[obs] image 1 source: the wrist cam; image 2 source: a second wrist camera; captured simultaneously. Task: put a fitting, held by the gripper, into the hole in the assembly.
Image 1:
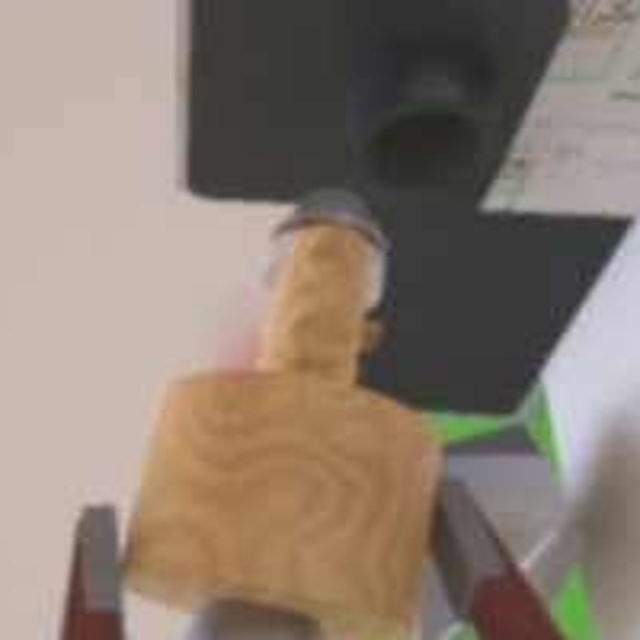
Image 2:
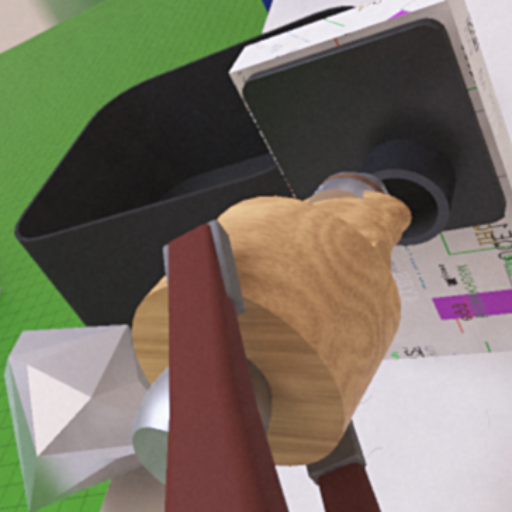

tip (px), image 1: (335, 205)
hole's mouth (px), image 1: (423, 152)
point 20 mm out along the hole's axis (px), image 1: (428, 238)
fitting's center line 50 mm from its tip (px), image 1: (291, 453)
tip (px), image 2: (366, 191)
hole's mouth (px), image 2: (398, 209)
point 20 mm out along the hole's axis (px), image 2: (385, 253)
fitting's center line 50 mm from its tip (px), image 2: (289, 300)
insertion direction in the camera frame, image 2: [0.35, -0.68, 0.65]
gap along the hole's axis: 0.0133 m
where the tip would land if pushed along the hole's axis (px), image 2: (376, 163)
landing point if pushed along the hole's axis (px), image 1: (335, 149)
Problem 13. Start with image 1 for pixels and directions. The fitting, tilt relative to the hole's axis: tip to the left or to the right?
right
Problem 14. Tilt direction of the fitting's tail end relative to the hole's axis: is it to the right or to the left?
left
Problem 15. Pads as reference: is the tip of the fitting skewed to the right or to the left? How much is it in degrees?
right, 17°
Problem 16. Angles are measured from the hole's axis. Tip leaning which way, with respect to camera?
Toward the camera.
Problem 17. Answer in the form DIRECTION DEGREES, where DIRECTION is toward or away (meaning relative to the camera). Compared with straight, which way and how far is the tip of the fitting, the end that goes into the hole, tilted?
toward 5
